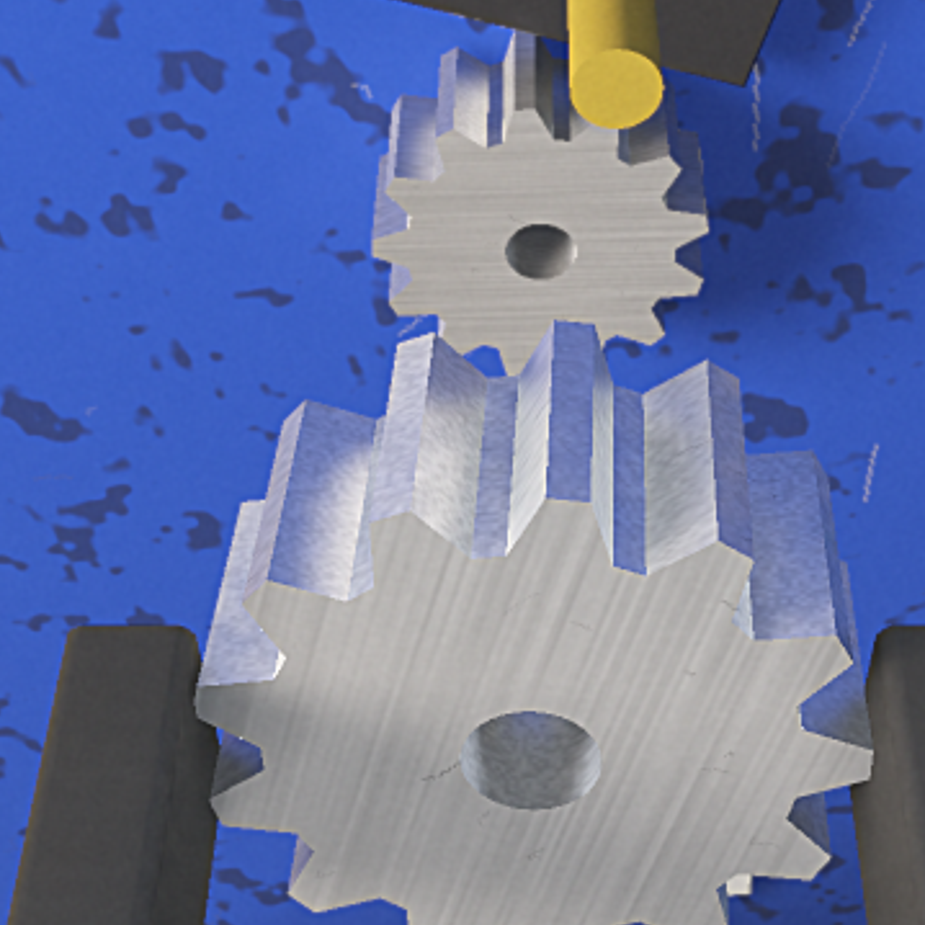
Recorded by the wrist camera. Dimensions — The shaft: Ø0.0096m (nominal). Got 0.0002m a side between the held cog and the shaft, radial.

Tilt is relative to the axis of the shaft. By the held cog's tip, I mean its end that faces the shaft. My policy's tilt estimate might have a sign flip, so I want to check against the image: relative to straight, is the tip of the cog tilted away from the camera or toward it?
The tip is tilted away from the camera.
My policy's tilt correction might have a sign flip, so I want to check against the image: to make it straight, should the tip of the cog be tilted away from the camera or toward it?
The tip should be tilted toward the camera.
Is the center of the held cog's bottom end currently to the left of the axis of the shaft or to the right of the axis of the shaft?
left
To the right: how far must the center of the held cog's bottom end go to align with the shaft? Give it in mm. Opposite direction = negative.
+8.0
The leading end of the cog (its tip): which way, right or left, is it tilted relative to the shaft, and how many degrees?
Right, 2°
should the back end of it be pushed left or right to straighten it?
right
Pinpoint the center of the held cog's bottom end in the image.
[540, 573]
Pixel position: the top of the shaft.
[616, 89]
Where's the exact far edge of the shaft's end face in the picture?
[616, 128]
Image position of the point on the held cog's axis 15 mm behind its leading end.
[533, 709]
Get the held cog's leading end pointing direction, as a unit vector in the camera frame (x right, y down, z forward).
[0.03, -0.63, 0.78]
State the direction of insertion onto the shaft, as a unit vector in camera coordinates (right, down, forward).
[0.00, -0.71, 0.70]
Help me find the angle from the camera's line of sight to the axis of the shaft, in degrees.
33
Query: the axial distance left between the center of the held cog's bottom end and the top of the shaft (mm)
67.6
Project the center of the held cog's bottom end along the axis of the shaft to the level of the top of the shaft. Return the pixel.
[539, 91]
